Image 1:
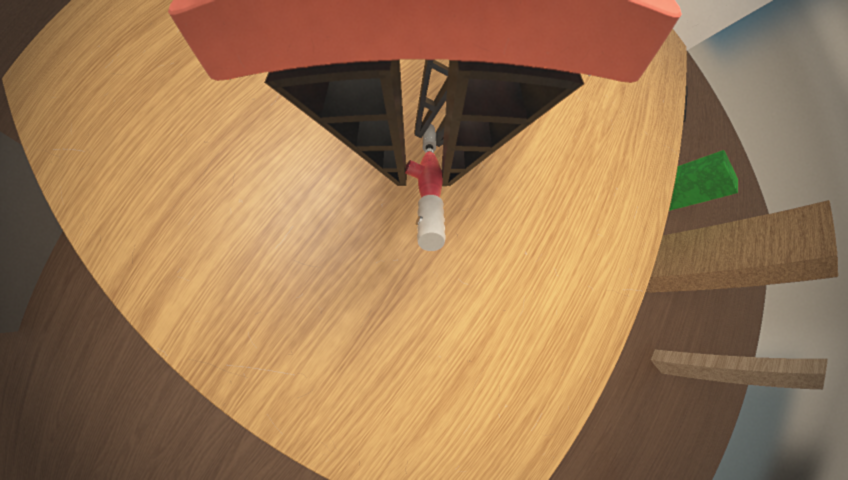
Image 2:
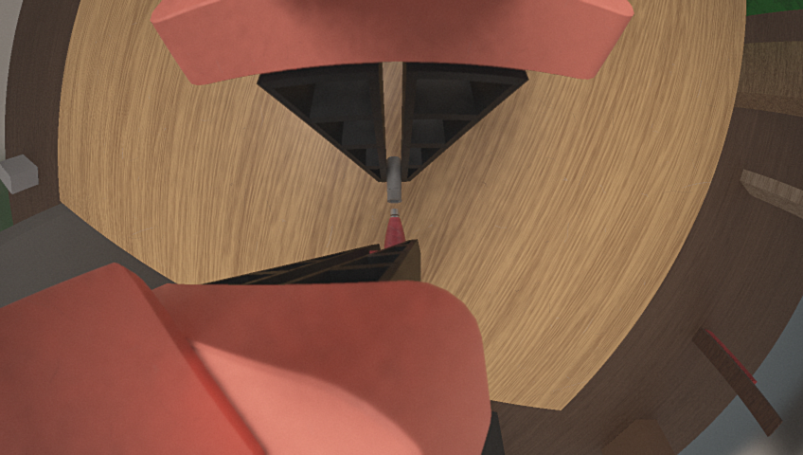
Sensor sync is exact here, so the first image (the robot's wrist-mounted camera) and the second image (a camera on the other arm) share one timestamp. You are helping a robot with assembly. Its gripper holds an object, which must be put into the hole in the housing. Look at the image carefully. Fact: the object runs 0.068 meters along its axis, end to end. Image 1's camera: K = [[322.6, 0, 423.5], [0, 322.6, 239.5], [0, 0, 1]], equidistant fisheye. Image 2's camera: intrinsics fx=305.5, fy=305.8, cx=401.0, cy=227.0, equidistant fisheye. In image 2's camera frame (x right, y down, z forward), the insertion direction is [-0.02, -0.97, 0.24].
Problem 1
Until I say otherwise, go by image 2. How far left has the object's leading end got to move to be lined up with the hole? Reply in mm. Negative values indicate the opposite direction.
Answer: 0.0
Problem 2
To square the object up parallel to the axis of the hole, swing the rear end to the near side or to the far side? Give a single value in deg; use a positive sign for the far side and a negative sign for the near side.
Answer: 0
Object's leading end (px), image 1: (429, 151)
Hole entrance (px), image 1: (429, 147)
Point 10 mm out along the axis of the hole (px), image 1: (429, 156)
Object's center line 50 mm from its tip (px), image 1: (430, 210)
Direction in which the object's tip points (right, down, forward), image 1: [0.00, -0.72, 0.70]
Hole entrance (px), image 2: (394, 201)
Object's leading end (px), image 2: (394, 209)
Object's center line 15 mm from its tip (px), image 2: (395, 238)
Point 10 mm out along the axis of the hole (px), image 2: (394, 220)
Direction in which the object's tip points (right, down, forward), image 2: [-0.02, -0.97, 0.24]
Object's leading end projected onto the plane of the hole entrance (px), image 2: (394, 201)
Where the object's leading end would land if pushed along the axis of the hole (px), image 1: (429, 147)
